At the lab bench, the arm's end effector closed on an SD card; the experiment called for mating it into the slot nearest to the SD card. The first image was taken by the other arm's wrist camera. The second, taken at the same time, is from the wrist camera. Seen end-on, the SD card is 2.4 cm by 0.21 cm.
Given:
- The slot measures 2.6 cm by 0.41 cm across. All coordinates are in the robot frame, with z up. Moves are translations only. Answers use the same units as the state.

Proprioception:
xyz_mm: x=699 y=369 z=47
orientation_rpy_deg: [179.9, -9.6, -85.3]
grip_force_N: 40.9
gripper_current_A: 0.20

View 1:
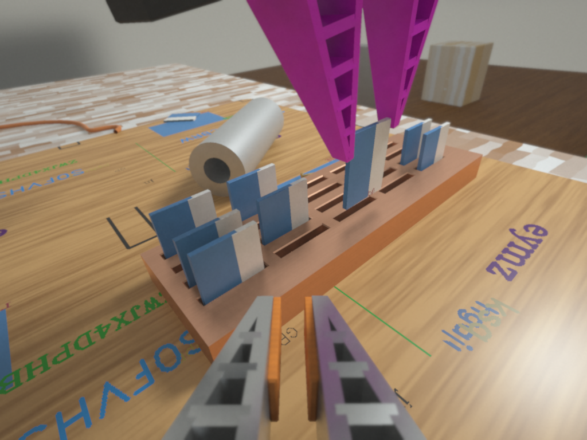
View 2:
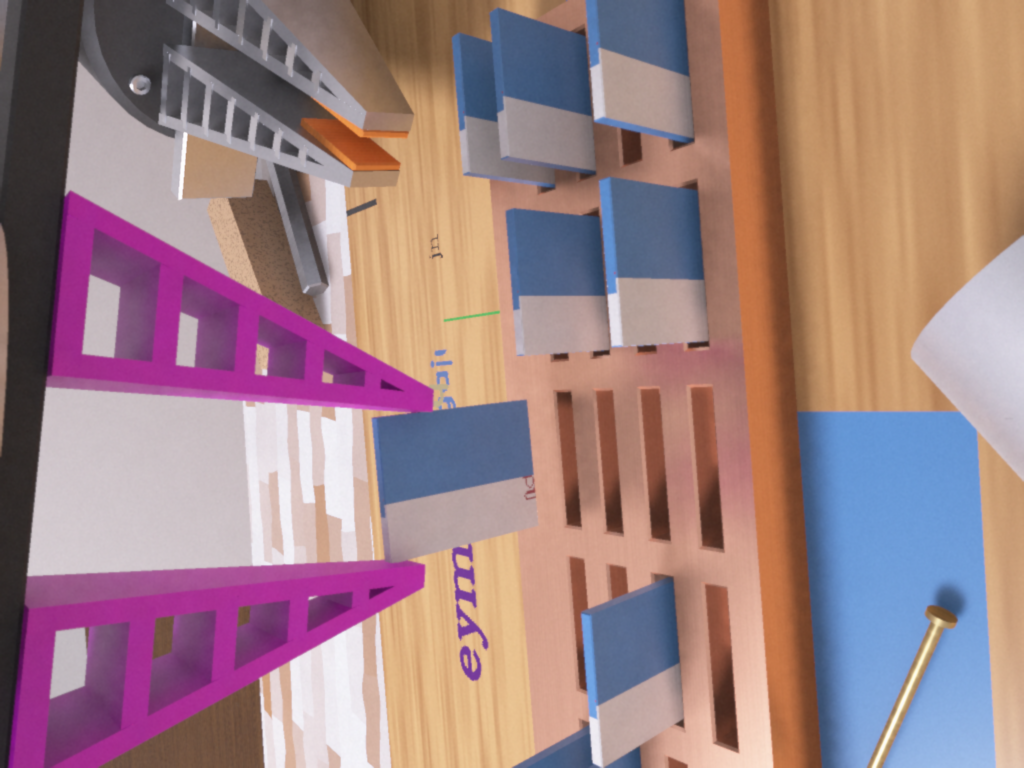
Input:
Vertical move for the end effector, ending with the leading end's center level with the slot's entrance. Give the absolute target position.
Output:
x=699 y=369 z=41
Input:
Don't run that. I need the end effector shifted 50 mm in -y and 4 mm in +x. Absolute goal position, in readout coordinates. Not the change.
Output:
x=703 y=319 z=47
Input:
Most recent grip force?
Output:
40.9 N
